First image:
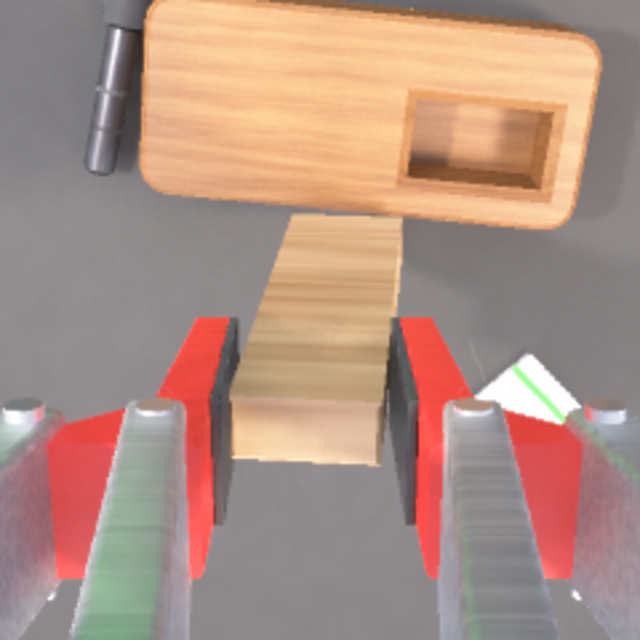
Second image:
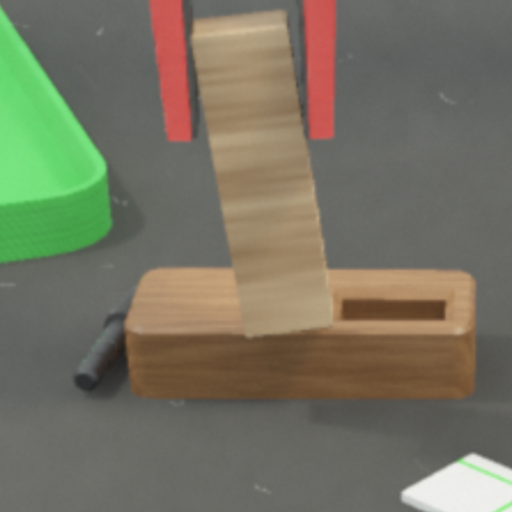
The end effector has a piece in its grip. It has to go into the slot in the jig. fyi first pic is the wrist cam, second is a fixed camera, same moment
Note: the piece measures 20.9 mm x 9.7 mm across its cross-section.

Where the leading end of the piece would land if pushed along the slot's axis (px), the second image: (290, 337)
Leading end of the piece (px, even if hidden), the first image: (347, 238)
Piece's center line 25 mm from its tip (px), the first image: (336, 288)
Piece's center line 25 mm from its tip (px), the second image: (274, 230)
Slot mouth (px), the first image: (480, 147)
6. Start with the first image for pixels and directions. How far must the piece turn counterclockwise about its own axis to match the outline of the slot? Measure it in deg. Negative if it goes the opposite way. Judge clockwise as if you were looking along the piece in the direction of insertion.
-6
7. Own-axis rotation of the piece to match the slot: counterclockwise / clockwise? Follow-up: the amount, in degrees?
6 degrees clockwise
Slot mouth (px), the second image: (392, 304)
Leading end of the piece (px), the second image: (289, 324)
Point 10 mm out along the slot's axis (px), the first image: (487, 158)
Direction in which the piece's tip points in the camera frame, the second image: [0.06, 0.81, 0.59]
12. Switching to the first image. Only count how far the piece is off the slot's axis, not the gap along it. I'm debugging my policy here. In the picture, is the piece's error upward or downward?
Downward
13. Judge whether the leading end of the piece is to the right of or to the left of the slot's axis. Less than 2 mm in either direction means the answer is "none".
Left
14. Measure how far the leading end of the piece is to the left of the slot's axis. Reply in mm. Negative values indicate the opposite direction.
25.3
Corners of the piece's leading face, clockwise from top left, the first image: (296, 216), (398, 219), (397, 260), (297, 257)
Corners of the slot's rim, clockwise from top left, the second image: (341, 291), (446, 292), (444, 317), (337, 316)
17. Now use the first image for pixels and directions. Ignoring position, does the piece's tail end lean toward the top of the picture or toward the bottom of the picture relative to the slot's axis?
Down
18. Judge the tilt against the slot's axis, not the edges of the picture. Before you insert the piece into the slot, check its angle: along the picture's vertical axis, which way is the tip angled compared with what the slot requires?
Up
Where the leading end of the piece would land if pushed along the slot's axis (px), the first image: (346, 233)
